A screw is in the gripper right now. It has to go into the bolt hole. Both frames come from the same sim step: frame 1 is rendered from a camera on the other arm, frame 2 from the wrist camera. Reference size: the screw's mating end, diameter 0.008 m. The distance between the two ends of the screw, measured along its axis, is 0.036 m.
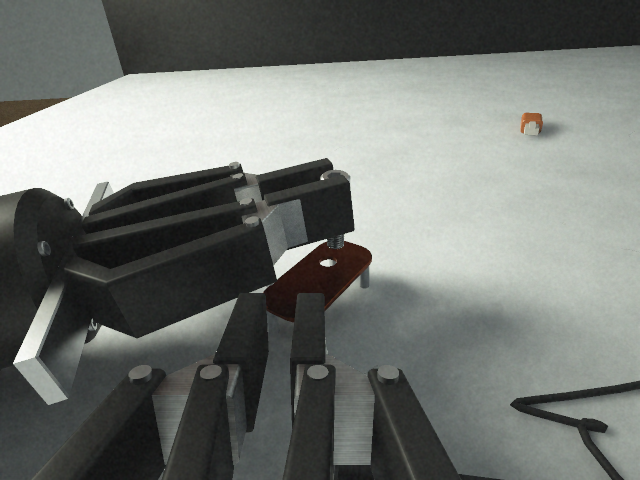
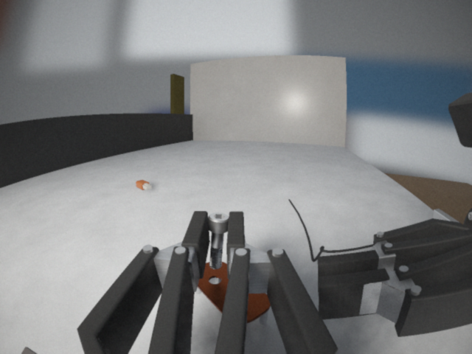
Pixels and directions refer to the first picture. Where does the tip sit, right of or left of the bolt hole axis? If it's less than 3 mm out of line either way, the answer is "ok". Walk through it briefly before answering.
Tip at [335, 244], bolt hole at [328, 261]
Gap along the axis ≈ 8.7 mm
Pushed straight in, it lands at [336, 259]
Its miss has a component of 8.1 px right
Scale that way ≈ 2.1 px/mm
Offset = 8.1 / 2.1 = 3.9 mm
Final answer: Right

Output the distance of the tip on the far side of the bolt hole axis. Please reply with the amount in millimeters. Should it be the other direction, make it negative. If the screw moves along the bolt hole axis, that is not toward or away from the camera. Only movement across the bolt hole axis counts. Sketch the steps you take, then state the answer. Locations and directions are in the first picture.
The first picture: tip at [335, 244], bolt hole at [328, 261]
The second picture: tip at [215, 265], bolt hole at [215, 279]
Let g be the gap along the axis, d the offset away from the first picture's camera, and s the offset to the right in the first picture
s ≈ 3.9 mm
In the first picture it looks 7.6 mm out along the axis: 0.82 g + 0.57 d - 0.01 s = 7.6
In the second picture it looks 0.9 mm across the axis (right is positive): -0.91 d + 0.42 s = 0.9
Solving: g = 8.8 mm, d = 0.8 mm
Final answer: +0.8

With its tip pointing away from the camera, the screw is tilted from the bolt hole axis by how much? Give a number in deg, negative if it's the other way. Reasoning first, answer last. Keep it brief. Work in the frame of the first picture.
Tip at [335, 244]
30 mm back along its center line: [335, 188]
If it were straight, that would be at [333, 185]
The difference has a component of 3.1 px towards the camera
At about 0.99 px/mm, that's 3.1 / 0.99 = 3.1 mm
Its tail end leans asin(3.1 / 30) = 6° that way, so its tip points away from the camera
Final answer: +6

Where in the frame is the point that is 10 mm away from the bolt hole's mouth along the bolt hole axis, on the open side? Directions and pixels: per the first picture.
[327, 243]

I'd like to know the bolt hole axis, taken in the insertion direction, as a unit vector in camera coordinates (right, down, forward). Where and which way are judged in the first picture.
[0.06, 0.85, 0.53]

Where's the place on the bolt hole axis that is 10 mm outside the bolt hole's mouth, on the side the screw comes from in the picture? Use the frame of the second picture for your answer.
[214, 268]

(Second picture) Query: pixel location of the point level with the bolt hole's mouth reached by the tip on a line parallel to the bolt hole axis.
[216, 275]
